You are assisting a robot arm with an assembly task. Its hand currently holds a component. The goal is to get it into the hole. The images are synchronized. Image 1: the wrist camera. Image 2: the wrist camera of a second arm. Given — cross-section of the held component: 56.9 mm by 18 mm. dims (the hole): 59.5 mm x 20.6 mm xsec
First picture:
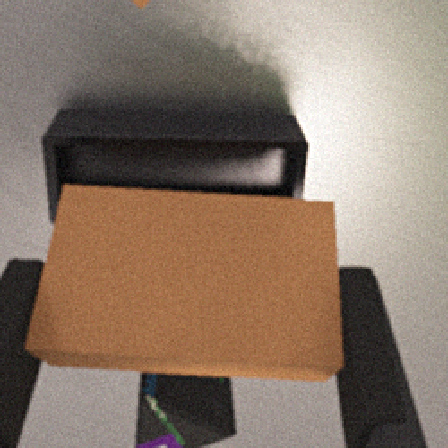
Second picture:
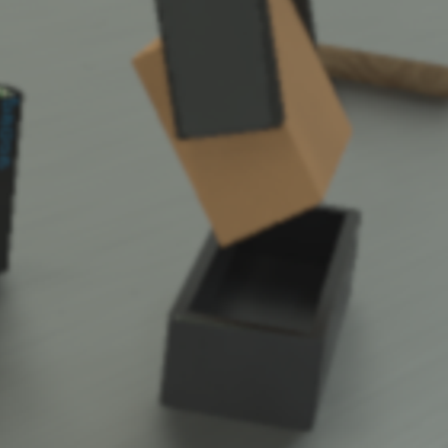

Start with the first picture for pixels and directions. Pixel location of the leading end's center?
[200, 210]
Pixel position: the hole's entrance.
[178, 184]
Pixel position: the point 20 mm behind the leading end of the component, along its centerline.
[192, 299]
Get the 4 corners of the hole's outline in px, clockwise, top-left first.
[53, 144], [299, 149], [290, 219], [60, 218]
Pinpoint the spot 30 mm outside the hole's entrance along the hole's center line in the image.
[176, 256]
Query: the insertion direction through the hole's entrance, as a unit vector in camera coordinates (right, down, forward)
[-0.08, -0.44, 0.89]
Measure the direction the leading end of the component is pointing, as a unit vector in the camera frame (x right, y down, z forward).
[0.05, -0.86, 0.51]
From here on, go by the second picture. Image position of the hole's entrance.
[273, 257]
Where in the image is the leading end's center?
[292, 184]
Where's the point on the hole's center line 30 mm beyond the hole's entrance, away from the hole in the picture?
[293, 97]
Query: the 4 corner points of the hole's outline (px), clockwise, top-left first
[242, 194], [347, 211], [310, 332], [185, 311]
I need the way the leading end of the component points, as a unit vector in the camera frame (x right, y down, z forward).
[0.44, 0.90, 0.09]
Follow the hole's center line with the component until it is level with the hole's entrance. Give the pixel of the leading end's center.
[281, 270]
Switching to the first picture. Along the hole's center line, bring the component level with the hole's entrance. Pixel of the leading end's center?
[199, 176]
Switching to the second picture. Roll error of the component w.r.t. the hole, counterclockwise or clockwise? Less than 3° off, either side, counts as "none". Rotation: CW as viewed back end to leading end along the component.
none
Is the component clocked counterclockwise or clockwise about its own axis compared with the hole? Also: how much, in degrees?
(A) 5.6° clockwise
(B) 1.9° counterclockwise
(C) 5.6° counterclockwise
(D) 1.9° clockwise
B
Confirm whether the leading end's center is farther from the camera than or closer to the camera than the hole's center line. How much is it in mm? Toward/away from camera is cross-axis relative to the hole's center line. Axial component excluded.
5.3 mm closer
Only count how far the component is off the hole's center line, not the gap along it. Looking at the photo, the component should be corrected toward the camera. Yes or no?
No
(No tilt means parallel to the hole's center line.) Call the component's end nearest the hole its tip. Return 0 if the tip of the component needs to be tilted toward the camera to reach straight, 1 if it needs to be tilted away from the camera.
1
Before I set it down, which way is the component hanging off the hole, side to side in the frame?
Right
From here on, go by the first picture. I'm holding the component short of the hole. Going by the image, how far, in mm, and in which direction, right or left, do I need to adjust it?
5.1 mm, left
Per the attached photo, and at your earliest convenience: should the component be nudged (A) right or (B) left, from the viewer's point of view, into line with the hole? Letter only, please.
B
